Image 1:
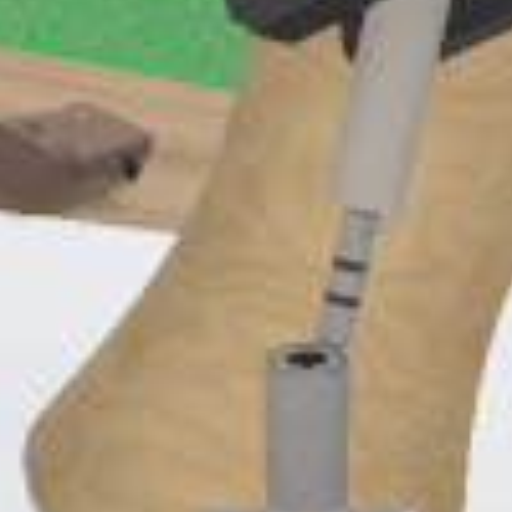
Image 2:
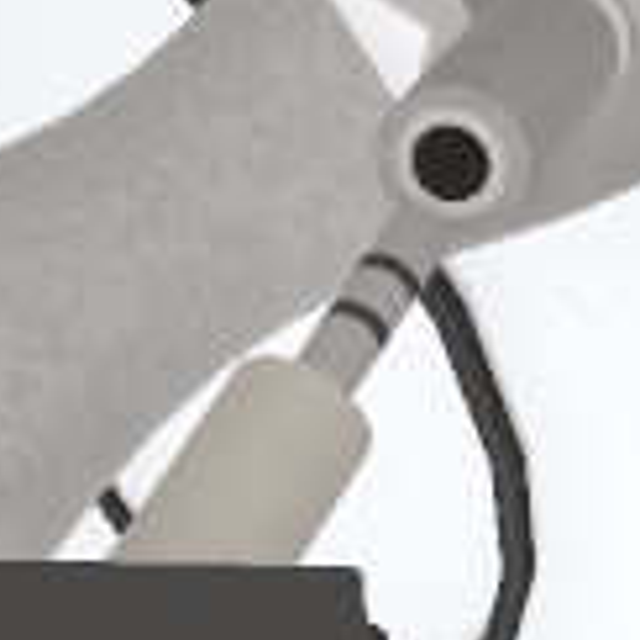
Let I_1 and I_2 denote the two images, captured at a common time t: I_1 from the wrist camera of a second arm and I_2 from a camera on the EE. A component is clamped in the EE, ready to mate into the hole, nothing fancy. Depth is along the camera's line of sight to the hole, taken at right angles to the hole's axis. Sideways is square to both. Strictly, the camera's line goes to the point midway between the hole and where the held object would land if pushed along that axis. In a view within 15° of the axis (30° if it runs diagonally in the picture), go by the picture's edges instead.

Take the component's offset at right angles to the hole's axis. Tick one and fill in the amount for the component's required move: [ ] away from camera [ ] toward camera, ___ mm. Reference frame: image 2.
Toward camera, 3 mm
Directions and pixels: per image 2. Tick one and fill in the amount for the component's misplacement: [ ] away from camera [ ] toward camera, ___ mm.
Away from camera, 3 mm
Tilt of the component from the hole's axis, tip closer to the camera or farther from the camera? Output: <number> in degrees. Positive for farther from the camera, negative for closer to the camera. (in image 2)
-17
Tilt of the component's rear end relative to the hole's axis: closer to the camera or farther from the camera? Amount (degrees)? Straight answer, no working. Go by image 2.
farther, 17 degrees
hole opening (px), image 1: [306, 359]
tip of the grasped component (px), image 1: [332, 344]
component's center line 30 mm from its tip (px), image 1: [398, 49]
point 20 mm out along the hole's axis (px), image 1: [306, 161]
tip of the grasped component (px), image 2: [424, 224]
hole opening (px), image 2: [450, 163]
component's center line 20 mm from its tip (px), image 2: [242, 500]
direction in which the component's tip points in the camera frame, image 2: [0.54, -0.75, 0.39]
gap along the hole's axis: 1 mm
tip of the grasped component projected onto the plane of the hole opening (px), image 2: [428, 220]
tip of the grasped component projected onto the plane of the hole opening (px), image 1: [332, 349]
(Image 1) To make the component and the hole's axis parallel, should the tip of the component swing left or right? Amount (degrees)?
right, 12 degrees
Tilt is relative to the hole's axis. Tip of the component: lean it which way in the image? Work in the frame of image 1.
Right
